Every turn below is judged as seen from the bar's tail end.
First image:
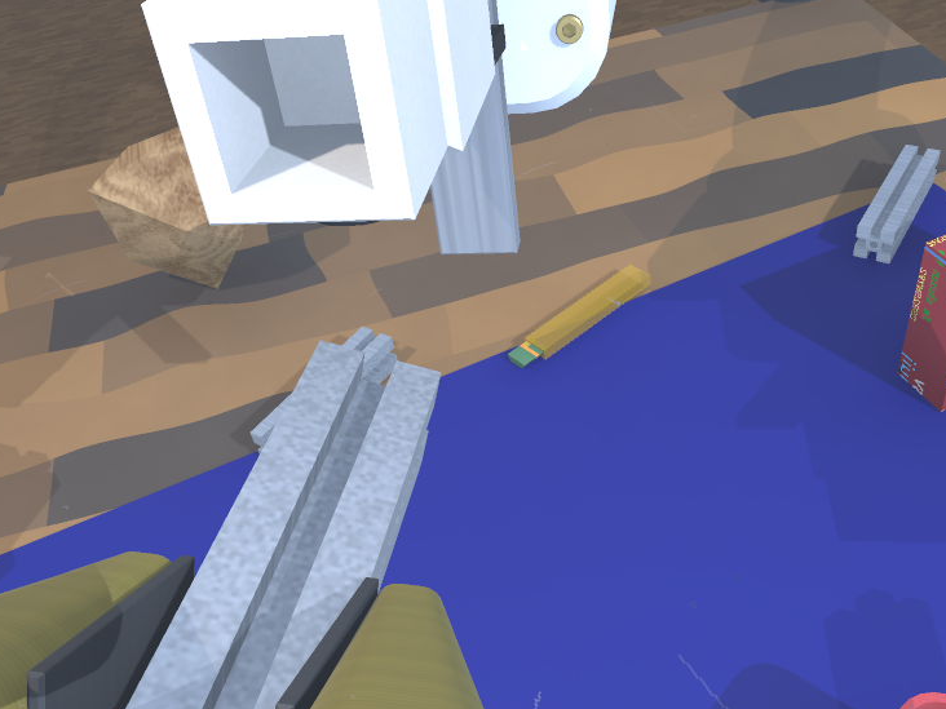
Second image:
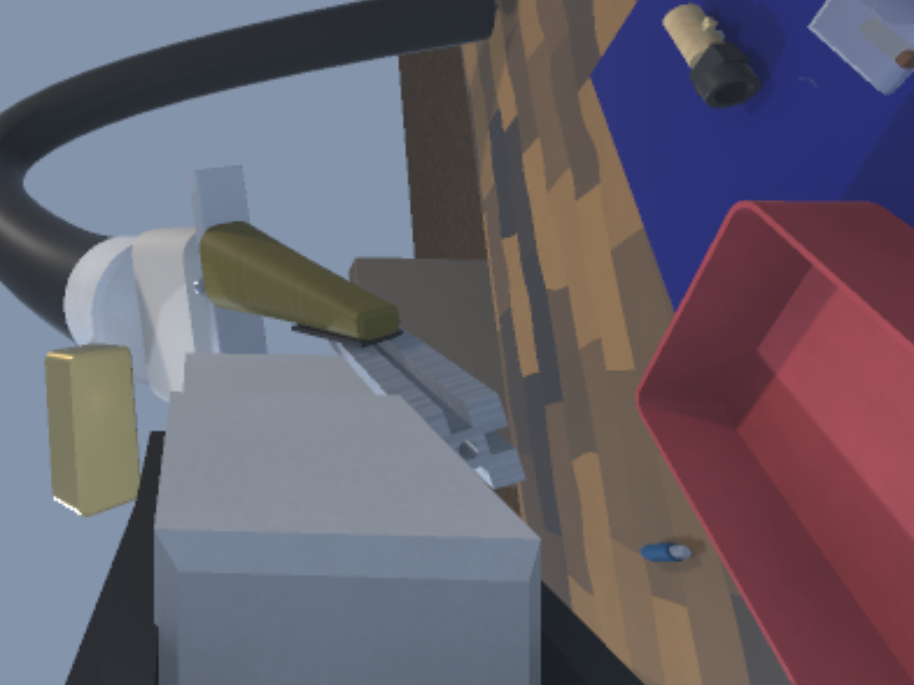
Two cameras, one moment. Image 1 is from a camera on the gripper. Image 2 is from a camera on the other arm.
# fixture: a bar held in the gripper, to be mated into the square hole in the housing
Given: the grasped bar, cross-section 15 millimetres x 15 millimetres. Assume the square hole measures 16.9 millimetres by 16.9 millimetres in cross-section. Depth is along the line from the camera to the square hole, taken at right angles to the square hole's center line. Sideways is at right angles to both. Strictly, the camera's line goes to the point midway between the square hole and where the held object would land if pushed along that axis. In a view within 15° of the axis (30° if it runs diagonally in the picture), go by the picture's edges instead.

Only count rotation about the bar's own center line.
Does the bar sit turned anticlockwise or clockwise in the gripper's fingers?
clockwise
